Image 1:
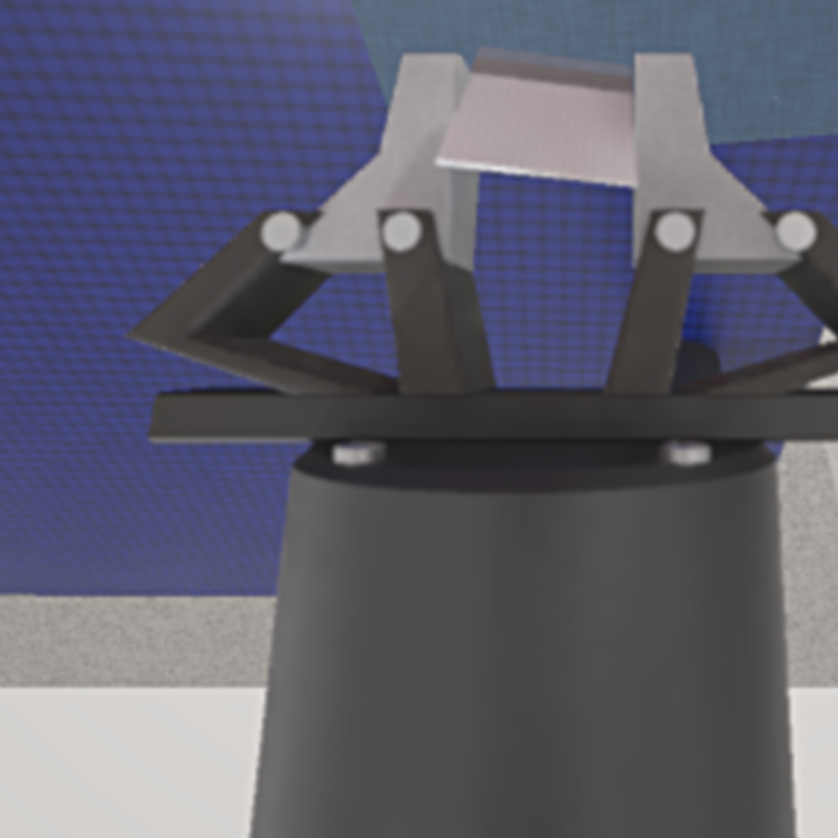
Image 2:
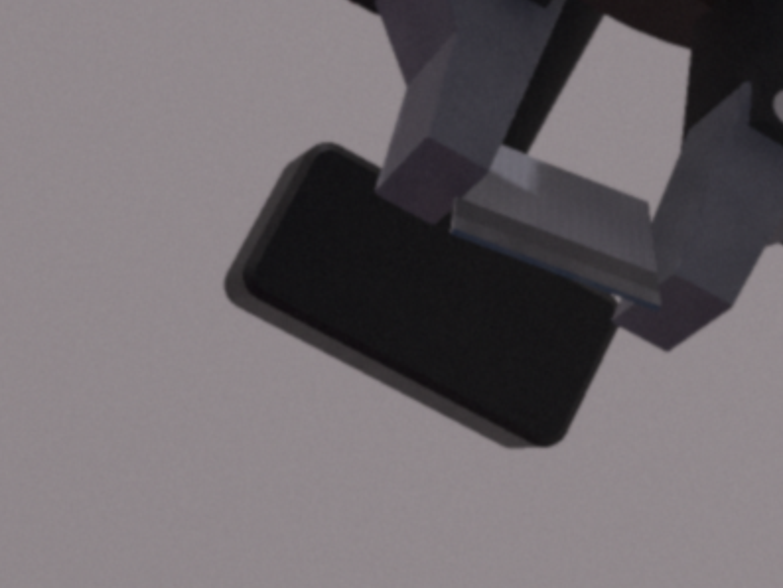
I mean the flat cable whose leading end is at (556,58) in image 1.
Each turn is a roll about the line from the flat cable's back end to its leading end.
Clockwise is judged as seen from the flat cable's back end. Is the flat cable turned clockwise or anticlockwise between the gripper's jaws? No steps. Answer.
clockwise
